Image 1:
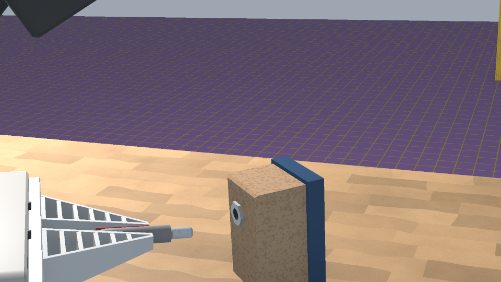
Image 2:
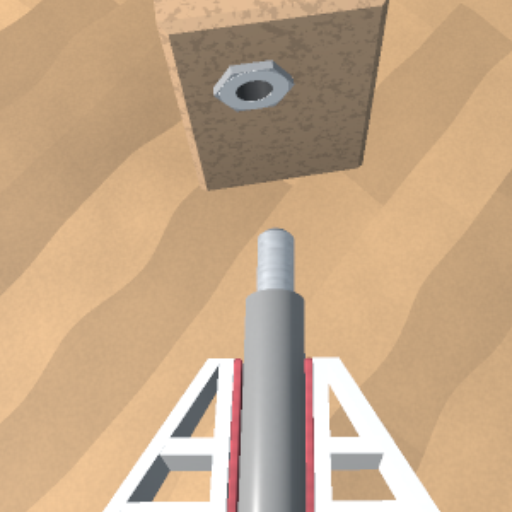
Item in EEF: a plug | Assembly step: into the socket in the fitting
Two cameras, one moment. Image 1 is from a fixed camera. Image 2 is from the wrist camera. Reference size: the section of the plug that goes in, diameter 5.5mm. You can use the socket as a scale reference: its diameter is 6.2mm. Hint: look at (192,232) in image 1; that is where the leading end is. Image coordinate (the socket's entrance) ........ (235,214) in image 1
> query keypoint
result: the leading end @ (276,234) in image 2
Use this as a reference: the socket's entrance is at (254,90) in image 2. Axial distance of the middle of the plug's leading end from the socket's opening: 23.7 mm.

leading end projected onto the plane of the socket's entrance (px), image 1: (236,221)
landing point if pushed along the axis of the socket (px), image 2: (254,103)
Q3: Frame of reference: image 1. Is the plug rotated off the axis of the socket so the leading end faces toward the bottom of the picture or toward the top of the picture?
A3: down
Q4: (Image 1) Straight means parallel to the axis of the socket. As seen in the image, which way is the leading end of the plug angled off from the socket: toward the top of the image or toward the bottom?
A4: bottom
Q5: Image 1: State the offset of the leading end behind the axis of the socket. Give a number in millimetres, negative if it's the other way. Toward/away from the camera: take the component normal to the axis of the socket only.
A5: +2
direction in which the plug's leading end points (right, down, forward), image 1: [0.96, -0.03, 0.28]
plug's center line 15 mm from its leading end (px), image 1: (161,234)
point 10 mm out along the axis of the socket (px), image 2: (263,143)
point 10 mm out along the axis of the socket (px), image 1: (217,218)
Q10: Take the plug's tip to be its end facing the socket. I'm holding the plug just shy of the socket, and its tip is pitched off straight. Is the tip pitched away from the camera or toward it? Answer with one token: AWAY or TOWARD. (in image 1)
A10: TOWARD
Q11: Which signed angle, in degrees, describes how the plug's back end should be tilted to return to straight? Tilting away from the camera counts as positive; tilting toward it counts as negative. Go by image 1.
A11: -6°
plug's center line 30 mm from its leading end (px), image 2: (273,437)
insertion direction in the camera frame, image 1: [0.90, -0.18, 0.39]
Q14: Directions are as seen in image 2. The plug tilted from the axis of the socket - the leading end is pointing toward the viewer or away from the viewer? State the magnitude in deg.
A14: away, 7°
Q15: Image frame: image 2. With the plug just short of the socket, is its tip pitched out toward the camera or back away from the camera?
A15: Back away from the camera
